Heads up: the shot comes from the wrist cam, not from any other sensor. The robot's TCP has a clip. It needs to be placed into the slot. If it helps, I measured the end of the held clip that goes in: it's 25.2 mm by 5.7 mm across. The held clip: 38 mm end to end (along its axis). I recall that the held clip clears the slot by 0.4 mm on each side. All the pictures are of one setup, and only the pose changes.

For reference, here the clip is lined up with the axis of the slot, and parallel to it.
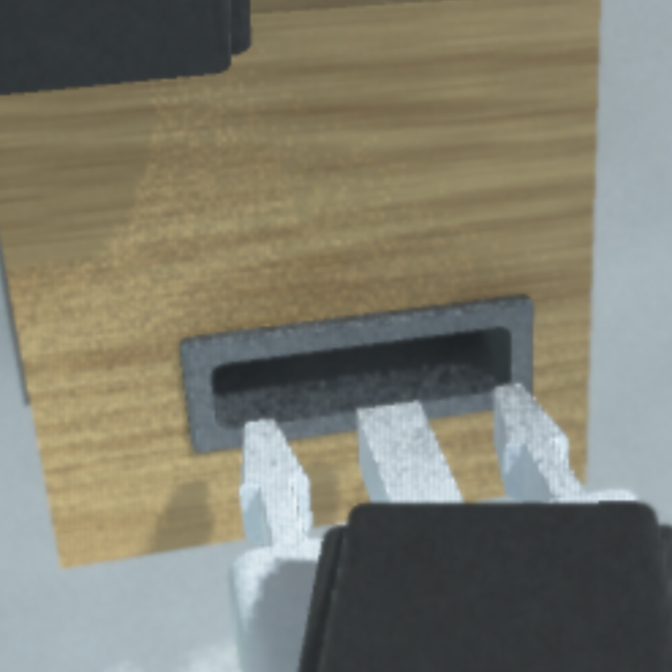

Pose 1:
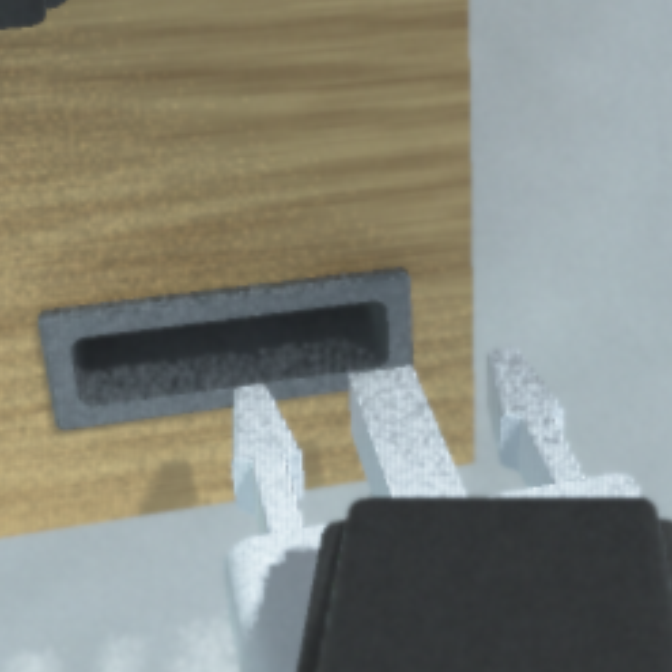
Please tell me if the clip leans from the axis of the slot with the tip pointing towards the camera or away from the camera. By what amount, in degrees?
6 degrees towards
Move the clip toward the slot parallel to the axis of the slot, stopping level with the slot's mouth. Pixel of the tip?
(355, 335)
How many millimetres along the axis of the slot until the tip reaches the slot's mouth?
10.5 mm

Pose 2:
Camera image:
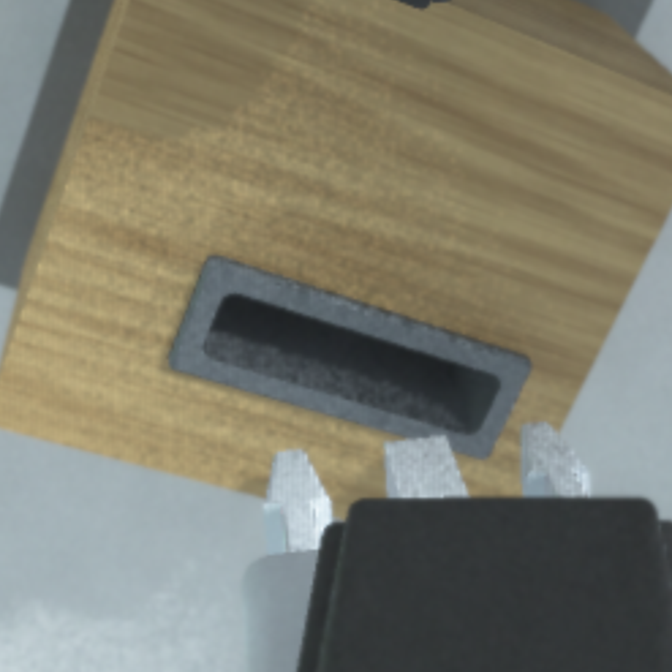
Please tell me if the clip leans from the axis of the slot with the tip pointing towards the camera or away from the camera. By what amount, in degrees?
4 degrees away
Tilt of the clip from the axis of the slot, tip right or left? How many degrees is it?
1 degree left
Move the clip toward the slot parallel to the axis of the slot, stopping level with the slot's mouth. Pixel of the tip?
(398, 405)
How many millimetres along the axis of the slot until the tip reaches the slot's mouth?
10.7 mm

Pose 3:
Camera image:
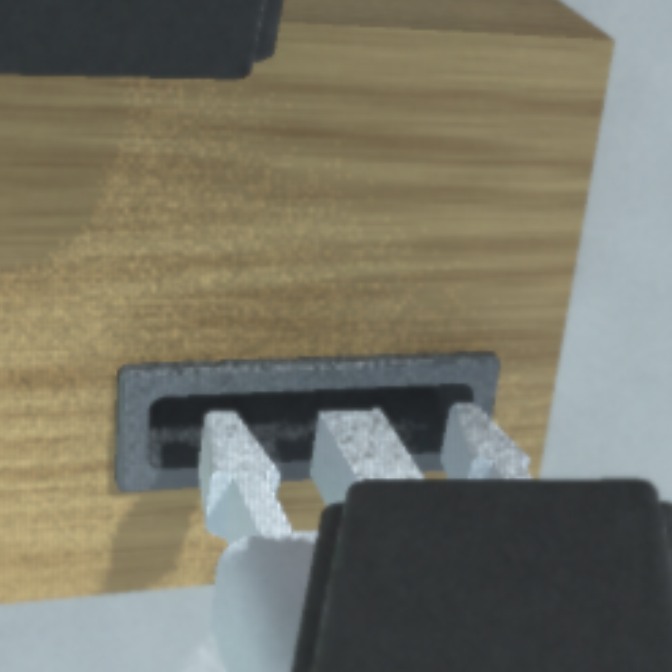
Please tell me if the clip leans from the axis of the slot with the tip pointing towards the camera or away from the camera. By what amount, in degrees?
1 degree towards
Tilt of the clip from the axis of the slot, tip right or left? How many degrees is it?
3 degrees left
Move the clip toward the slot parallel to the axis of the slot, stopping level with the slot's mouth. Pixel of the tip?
(340, 433)
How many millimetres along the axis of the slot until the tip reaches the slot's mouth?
0.9 mm

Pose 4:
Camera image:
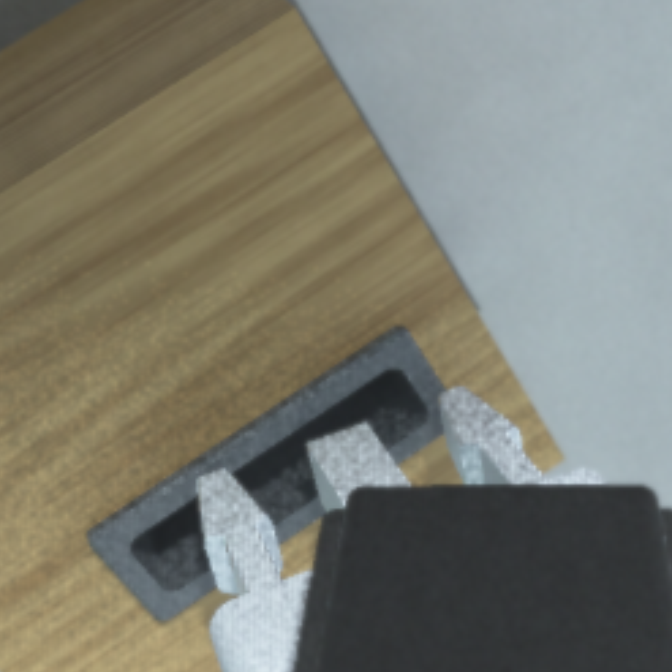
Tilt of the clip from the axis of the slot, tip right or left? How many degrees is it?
2 degrees left
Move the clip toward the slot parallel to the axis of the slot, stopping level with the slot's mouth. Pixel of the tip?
(332, 443)
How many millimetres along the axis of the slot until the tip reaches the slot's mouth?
2.7 mm

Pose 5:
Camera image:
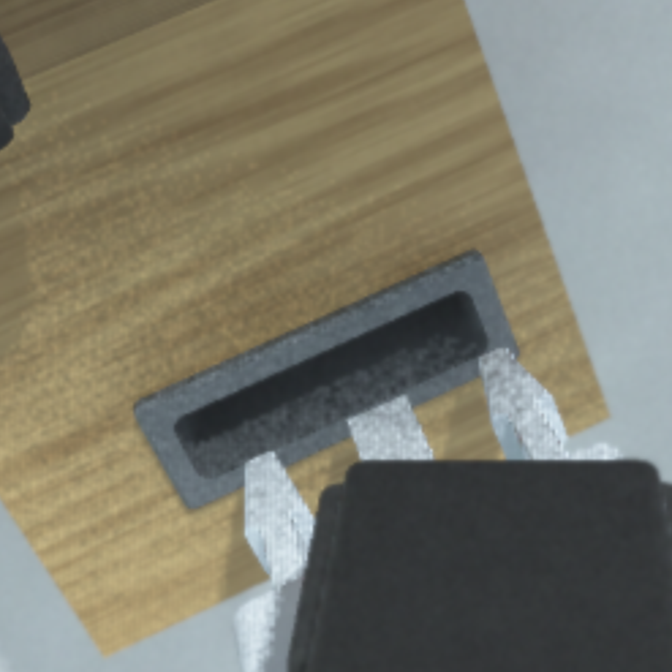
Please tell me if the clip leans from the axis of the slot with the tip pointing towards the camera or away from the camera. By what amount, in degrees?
1 degree towards
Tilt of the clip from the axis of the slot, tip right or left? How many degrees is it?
2 degrees right
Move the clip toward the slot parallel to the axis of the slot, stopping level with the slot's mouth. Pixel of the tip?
(378, 410)
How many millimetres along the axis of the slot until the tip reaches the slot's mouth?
3.6 mm

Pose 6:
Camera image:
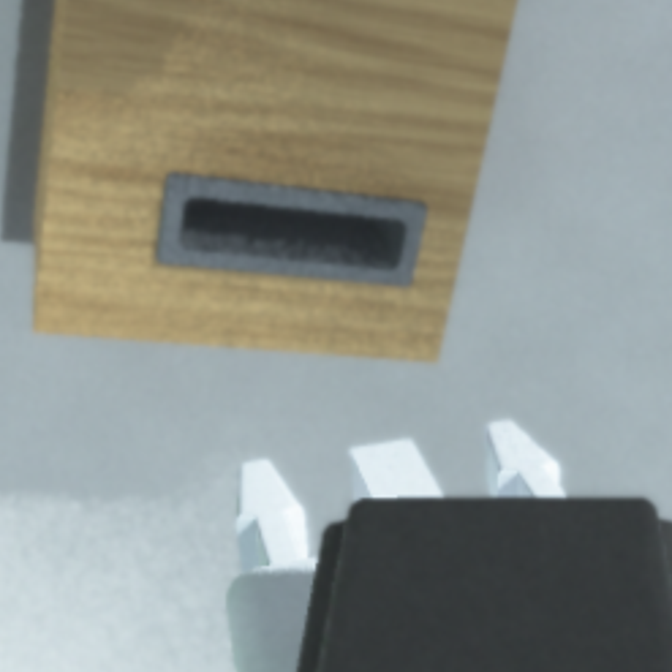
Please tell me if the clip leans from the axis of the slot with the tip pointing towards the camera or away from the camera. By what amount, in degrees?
4 degrees away
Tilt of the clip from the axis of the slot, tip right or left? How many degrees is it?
2 degrees left
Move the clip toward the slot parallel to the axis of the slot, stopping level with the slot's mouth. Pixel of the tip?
(282, 223)
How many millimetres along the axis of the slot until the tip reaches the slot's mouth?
55.7 mm

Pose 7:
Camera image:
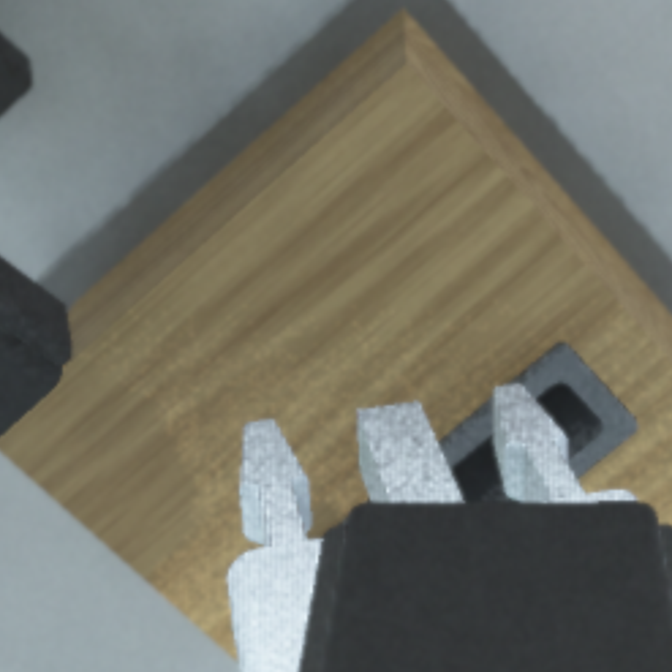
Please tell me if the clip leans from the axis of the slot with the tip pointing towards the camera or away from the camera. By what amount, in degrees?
9 degrees towards
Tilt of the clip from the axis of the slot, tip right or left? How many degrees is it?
11 degrees left
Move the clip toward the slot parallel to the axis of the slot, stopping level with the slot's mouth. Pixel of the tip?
(388, 396)
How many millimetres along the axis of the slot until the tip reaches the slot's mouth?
7.8 mm
